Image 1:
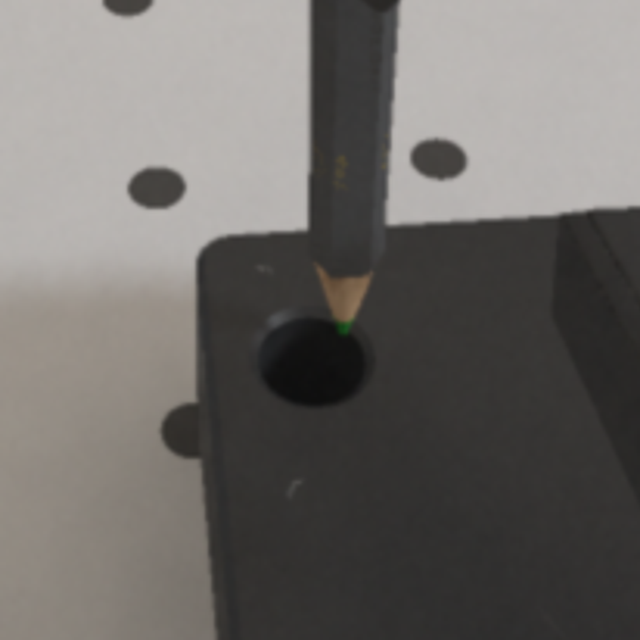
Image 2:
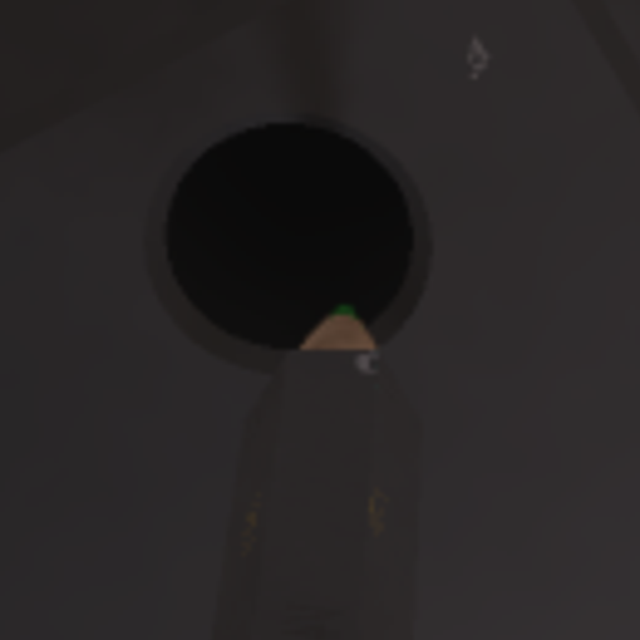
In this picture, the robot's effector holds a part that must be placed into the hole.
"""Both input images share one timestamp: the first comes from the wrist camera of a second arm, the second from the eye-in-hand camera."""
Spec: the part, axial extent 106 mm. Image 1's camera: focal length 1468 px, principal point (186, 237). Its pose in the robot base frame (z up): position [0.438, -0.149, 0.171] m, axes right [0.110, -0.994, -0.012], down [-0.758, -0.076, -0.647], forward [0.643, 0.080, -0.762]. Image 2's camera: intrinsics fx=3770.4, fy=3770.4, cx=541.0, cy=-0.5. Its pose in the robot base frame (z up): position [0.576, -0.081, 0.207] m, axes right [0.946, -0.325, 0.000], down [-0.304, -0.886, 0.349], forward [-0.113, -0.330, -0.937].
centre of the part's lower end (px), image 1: (343, 331)
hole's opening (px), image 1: (312, 355)
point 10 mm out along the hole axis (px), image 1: (316, 302)
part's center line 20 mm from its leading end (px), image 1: (347, 210)
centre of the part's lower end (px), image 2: (344, 313)
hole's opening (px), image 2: (288, 245)
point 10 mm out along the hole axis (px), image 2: (274, 331)
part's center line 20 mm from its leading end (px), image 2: (328, 480)
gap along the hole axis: 3 mm
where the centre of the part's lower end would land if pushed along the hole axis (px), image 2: (346, 291)
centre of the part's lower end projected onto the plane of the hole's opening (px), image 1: (341, 344)

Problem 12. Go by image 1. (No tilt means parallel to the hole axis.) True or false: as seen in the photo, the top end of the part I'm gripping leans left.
True

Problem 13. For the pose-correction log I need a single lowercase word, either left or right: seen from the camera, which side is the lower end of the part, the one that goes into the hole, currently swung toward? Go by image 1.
right

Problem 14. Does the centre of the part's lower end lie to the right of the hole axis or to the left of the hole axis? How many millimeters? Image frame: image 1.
3 mm right

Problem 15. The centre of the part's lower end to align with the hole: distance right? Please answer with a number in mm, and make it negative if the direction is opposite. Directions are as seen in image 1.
-3

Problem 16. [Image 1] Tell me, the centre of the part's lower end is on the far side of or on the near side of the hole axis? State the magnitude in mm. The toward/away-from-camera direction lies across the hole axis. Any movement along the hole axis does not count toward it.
2 mm to the far side

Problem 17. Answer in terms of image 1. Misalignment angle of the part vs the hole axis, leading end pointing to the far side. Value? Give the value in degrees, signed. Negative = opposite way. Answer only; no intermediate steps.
-2

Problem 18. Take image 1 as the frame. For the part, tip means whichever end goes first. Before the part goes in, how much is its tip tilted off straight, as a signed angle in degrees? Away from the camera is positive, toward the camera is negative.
-2°

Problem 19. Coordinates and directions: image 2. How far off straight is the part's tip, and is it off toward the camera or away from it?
3°, away from the camera

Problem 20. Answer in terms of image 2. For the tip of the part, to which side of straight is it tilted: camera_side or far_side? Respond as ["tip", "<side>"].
["tip", "far_side"]
